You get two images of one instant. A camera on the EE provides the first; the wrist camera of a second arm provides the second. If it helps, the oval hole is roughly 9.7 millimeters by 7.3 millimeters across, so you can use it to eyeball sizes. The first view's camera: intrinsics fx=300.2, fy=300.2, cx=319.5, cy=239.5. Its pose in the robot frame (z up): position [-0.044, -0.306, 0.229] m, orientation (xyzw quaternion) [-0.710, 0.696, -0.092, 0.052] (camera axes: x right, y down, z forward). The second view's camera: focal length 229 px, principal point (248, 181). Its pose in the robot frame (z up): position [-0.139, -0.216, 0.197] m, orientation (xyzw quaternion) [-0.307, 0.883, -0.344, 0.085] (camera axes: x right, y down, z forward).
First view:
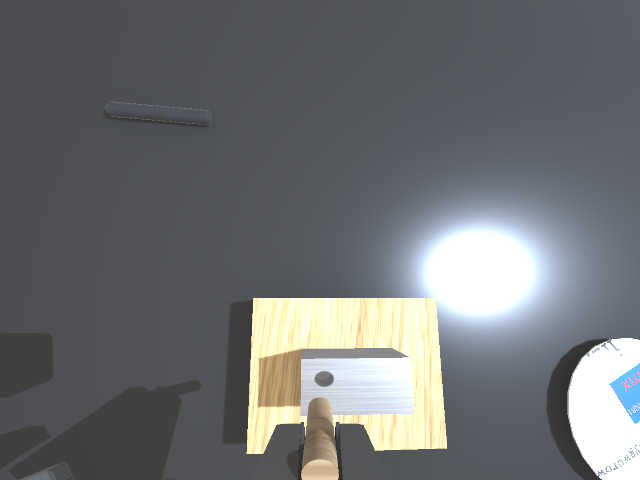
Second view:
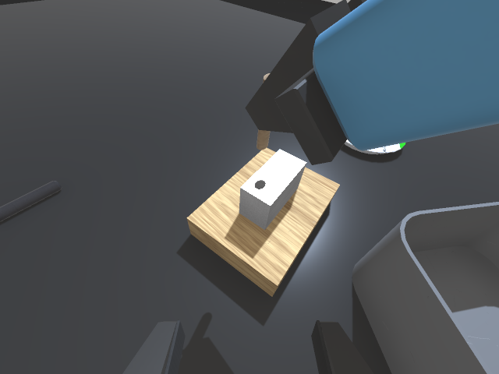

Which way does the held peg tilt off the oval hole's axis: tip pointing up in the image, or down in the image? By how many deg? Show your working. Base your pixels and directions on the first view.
Tip at (319, 406)
30 mm back along its center line: (319, 445)
If it were straight, that would be at (326, 442)
The difference has a component of 2.8 px down in the image
At about 3.95 px/mm, that's 2.8 / 3.95 = 0.7 mm
Its tail end leans asin(0.7 / 30) = 1° that way, so its tip points up in the image
So: up, 1°

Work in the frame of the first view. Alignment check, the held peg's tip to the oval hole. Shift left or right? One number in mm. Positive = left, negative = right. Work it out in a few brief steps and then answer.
Tip at (319, 406), oval hole at (324, 379)
Gap along the axis ≈ 41.9 mm
Pushed straight in, it lands at (315, 378)
Its miss has a component of 8.9 px left
Scale that way ≈ 1.93 px/mm
Offset = 8.9 / 1.93 = 4.6 mm
So: -4.6

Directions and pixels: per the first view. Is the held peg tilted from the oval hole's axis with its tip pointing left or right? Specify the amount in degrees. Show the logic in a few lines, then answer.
Tip at (319, 406)
30 mm back along its center line: (319, 445)
If it were straight, that would be at (326, 442)
The difference has a component of 6.1 px left
At about 3.53 px/mm, that's 6.1 / 3.53 = 1.7 mm
Its tail end leans asin(1.7 / 30) = 3° that way, so its tip points right
So: right, 3°

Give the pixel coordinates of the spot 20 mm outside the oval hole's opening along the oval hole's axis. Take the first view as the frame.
(327, 390)

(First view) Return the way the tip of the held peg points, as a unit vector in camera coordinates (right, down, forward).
[0.00, 0.18, 0.98]

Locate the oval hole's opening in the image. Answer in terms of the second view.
(260, 184)

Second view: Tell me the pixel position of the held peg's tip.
(262, 145)

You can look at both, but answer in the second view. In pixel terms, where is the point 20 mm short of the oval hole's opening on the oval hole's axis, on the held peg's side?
(262, 166)

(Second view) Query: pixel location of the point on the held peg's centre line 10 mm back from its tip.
(263, 132)

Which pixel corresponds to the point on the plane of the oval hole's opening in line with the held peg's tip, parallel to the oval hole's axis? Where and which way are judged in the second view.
(256, 187)

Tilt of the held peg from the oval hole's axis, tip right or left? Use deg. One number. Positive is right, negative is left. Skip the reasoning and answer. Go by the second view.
0

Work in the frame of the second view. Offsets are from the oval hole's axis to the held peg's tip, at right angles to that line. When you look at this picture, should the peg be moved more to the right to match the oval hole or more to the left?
right

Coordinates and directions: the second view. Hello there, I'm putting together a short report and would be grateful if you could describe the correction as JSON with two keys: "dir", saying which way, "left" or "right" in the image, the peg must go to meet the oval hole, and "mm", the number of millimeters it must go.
{"dir": "right", "mm": 2.3}
